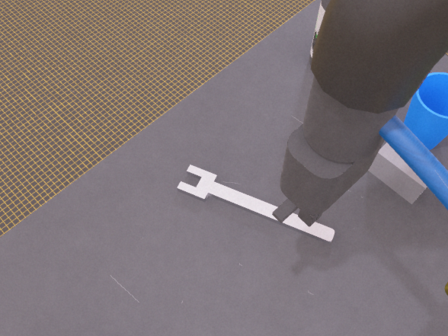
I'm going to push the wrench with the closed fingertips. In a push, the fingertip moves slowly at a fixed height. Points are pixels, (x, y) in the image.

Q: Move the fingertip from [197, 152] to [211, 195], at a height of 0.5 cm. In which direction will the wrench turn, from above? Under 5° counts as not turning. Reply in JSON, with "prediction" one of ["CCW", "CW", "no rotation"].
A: {"prediction": "CCW"}

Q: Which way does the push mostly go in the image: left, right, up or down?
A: down
